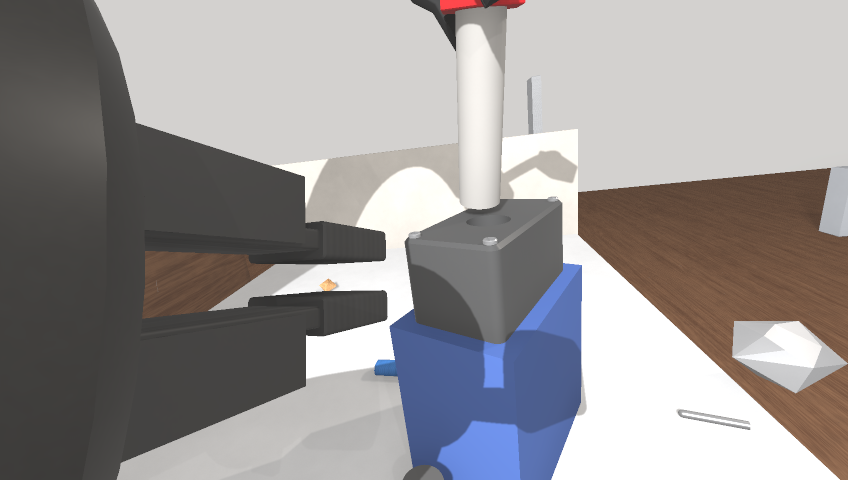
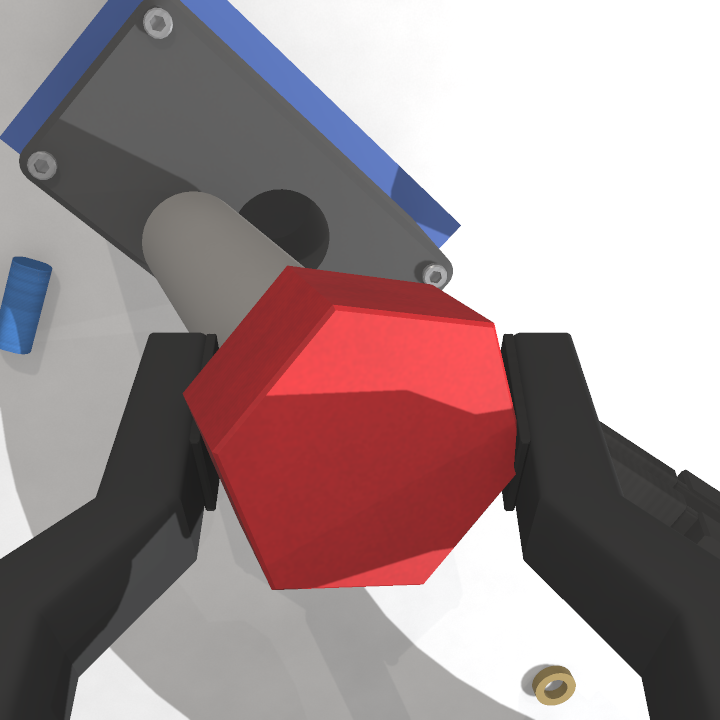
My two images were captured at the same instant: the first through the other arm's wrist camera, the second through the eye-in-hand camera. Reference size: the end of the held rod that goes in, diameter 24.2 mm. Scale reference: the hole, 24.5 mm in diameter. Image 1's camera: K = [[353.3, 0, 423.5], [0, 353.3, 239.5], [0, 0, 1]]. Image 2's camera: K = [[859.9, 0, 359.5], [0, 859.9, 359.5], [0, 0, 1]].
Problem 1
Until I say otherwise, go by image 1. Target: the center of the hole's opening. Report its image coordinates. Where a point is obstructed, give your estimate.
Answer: (488, 220)
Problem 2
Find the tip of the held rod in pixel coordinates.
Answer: (479, 201)
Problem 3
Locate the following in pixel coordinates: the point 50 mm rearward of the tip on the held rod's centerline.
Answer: (480, 114)
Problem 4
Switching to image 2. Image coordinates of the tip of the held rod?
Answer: (193, 242)
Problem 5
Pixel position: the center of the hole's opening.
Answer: (280, 237)
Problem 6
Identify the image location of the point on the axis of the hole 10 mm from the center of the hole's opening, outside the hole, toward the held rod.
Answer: (283, 248)
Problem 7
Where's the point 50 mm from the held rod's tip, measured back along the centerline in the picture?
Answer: (247, 303)
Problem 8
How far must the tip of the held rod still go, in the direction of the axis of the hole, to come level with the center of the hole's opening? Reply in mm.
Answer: 7.1 mm
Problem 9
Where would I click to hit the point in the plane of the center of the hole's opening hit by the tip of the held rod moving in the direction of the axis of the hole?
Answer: (194, 234)
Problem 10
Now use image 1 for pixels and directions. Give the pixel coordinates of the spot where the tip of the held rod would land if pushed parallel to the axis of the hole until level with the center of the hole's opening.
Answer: (480, 212)
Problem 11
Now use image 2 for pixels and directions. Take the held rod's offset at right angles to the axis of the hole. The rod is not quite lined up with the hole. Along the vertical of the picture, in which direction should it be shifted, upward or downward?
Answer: Downward
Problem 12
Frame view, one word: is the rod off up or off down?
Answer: up
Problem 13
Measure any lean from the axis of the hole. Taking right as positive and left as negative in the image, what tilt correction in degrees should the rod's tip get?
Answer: 13°
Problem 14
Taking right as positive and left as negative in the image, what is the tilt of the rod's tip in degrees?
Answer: -13°
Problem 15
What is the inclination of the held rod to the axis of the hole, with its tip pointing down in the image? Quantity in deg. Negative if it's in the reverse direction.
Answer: +1
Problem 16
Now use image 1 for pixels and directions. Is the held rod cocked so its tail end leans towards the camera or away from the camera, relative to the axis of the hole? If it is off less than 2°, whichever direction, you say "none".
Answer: towards
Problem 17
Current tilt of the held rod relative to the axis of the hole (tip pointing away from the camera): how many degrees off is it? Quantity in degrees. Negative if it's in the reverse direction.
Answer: +12
